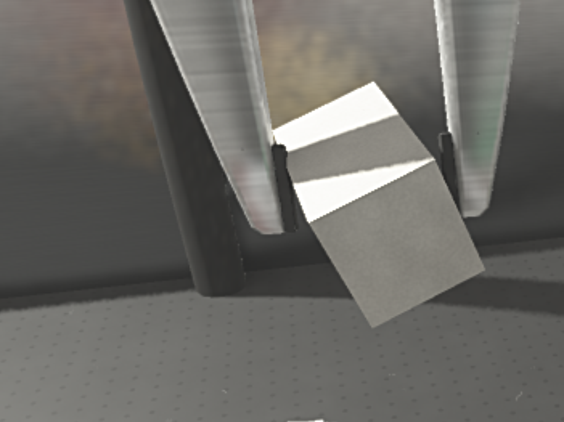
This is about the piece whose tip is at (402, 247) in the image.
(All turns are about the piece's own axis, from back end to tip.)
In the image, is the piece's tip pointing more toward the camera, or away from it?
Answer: toward
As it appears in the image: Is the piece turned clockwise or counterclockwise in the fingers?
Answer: counterclockwise
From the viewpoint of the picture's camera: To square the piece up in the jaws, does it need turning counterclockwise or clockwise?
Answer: clockwise
